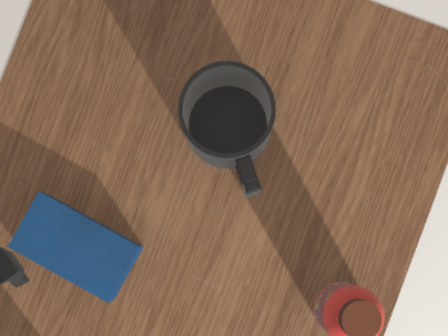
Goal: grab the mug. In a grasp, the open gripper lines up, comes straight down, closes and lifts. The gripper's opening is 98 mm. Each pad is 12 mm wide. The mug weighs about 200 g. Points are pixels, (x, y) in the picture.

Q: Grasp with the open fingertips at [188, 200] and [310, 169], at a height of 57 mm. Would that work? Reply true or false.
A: true
